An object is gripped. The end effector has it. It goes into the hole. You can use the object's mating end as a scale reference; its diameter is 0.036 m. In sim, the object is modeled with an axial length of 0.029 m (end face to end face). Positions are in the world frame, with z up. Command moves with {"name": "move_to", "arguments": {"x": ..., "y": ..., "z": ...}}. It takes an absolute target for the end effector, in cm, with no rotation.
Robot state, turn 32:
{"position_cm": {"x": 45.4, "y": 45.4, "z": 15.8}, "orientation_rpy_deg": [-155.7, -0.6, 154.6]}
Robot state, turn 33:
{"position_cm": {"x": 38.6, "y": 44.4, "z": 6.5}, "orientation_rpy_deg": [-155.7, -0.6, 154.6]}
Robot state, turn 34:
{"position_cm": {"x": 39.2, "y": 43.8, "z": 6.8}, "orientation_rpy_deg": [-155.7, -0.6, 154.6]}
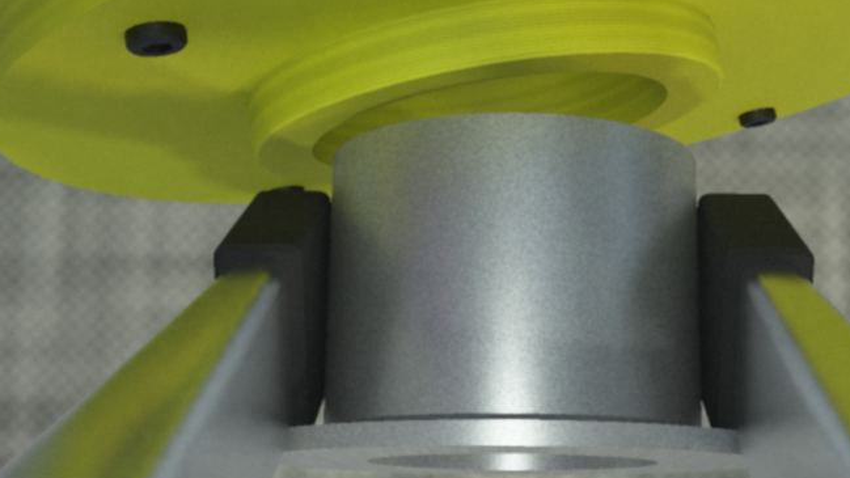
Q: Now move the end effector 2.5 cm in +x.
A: {"name": "move_to", "arguments": {"x": 41.7, "y": 43.8, "z": 6.8}}
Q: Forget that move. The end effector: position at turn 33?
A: {"x": 38.6, "y": 44.4, "z": 6.5}
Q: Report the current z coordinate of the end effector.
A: 6.8
